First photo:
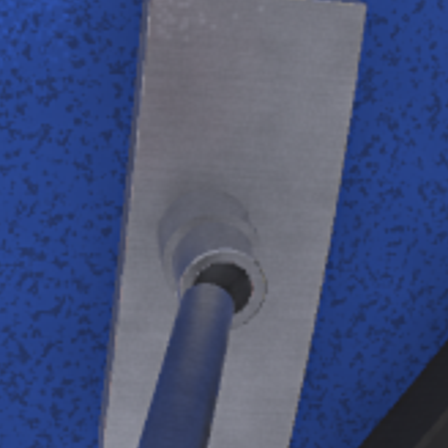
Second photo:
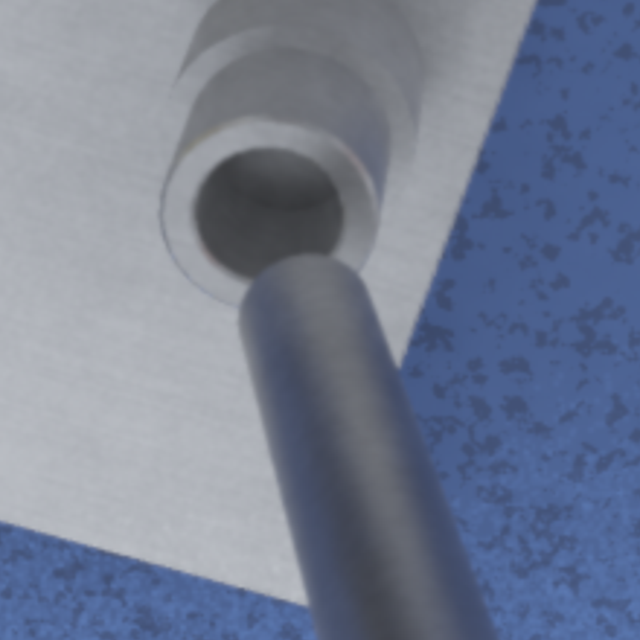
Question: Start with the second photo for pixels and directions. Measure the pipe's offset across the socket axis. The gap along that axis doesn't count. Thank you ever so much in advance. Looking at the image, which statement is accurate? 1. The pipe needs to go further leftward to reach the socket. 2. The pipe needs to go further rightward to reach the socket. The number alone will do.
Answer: 1

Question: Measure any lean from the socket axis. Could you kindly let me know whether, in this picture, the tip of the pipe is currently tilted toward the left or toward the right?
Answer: The tip is tilted toward the left.

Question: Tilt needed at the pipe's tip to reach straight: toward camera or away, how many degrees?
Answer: Toward, 4.6°

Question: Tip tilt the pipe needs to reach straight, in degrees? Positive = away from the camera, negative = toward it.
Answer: -4.6°

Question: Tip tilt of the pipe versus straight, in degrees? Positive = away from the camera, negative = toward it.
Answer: +4.6°

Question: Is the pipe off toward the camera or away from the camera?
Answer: away from the camera

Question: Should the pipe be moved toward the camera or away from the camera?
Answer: toward the camera
